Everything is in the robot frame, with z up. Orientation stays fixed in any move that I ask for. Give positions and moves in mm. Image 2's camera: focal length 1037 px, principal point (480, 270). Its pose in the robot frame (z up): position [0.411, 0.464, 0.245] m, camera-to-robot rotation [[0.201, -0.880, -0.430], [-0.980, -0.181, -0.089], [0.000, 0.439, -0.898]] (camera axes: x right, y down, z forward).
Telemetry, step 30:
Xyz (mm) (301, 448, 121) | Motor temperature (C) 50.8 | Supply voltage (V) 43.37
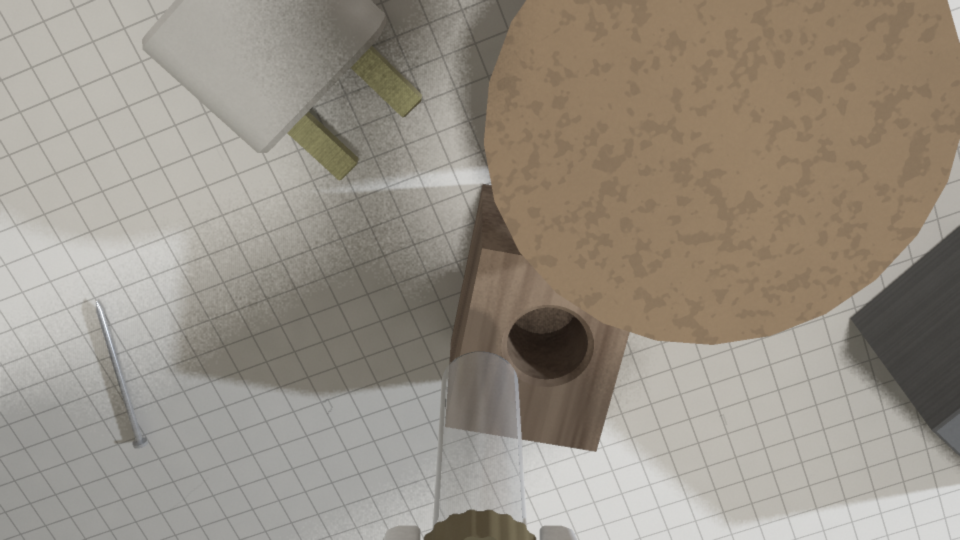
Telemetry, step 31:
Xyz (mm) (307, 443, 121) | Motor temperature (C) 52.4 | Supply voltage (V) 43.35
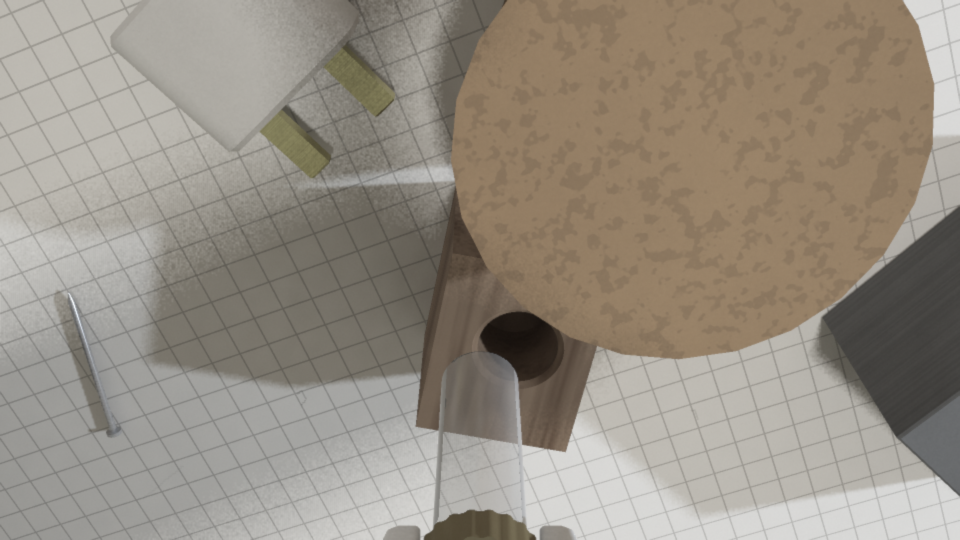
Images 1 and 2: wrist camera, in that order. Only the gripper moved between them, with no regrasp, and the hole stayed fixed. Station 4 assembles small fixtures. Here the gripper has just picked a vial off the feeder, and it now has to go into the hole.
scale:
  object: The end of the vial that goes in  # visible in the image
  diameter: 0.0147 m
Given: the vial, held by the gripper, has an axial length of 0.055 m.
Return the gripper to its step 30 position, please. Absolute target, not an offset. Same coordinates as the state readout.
(301, 448, 121)
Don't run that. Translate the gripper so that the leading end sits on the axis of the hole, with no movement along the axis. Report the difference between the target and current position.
(-10, -11, 0)
